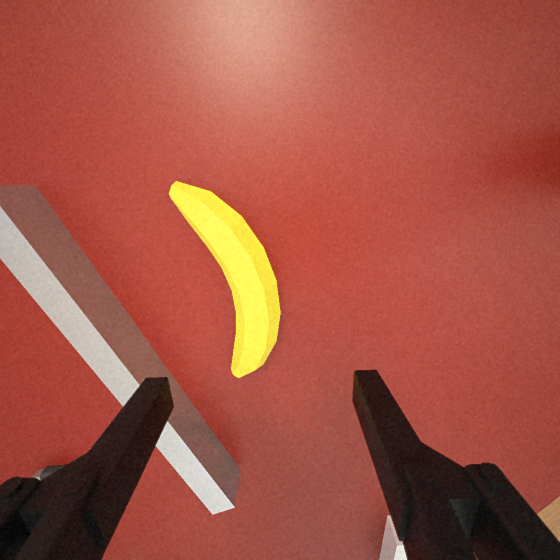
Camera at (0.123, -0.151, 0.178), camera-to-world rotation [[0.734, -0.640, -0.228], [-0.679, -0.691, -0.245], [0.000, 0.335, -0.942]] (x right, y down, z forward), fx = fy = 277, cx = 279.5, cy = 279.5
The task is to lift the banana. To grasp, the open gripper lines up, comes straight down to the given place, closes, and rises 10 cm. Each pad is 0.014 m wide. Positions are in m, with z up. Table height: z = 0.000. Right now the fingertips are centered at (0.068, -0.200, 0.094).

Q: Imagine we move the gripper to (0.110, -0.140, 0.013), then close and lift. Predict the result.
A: A finger hits the banana on the way in.
